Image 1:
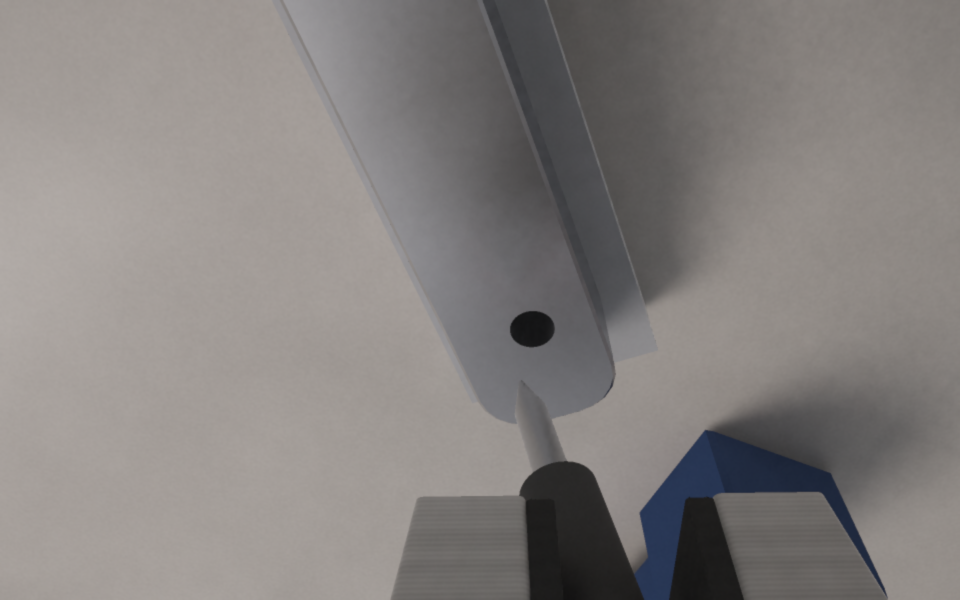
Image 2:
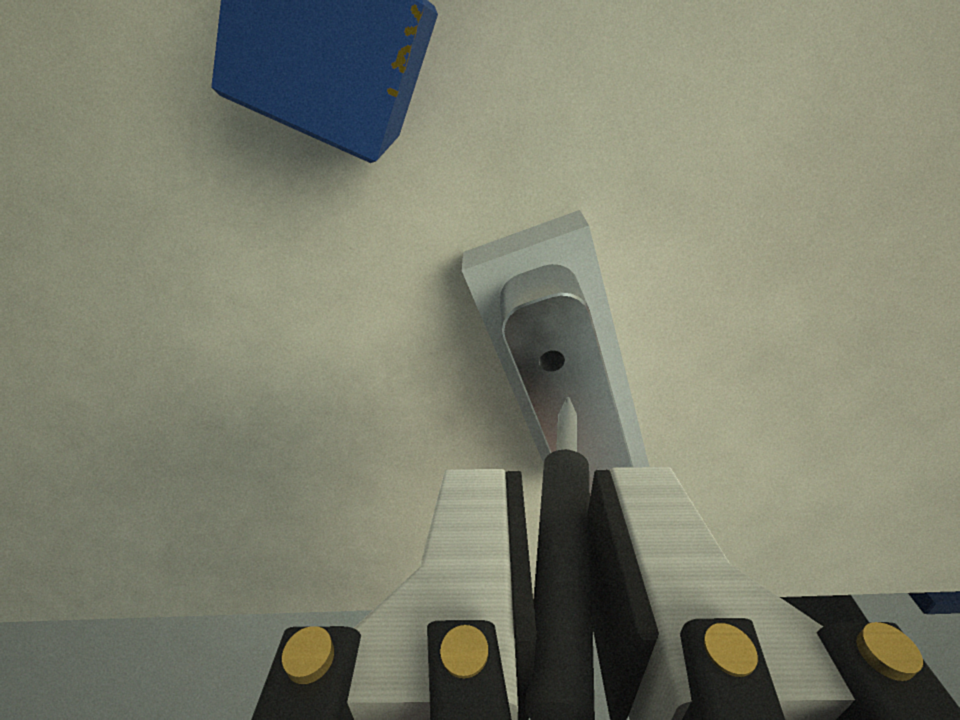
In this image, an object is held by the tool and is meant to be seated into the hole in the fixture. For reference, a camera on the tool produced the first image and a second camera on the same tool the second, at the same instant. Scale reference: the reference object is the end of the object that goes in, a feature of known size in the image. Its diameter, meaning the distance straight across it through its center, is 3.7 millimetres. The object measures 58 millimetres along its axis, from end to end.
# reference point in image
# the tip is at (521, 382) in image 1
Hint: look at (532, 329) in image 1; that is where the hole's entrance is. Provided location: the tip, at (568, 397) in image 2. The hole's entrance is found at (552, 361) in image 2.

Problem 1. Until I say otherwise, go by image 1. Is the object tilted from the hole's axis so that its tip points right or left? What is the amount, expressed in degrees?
10° left

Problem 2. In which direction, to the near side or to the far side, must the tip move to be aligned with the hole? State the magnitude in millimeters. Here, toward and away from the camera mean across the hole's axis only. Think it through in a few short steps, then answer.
Image 1: tip at (521, 382), hole at (532, 329)
Image 2: tip at (568, 397), hole at (552, 361)
Let g be the gap along the axis, d the offset away from image 1's camera, and s the offset to the right in image 1
s ≈ -1.8 mm
In image 1 it looks 6.0 mm out along the axis: 0.59 g + 0.81 d + 0.01 s = 6.0
In image 2 it looks 8.1 mm out along the axis: 0.57 g - 0.81 d - 0.14 s = 8.1
Solving: g = 12.0 mm, d = -1.3 mm
So: 1.3 mm to the far side

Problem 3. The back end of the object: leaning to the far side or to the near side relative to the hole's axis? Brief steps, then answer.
If it were straight, the object would be seen about 39° from end-on
It's seen about 38° from end-on
Its back end leans 39 - 38 = 1° to the near side, so its tip points to the far side
So: near side
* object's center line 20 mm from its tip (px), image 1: (562, 504)
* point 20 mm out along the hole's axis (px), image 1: (541, 436)
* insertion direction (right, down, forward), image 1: [0.00, -0.56, 0.83]
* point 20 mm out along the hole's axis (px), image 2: (564, 419)
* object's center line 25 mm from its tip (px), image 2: (565, 496)
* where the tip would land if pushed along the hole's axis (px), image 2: (560, 365)
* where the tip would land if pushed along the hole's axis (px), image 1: (517, 322)

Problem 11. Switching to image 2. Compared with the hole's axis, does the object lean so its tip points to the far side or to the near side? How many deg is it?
0°
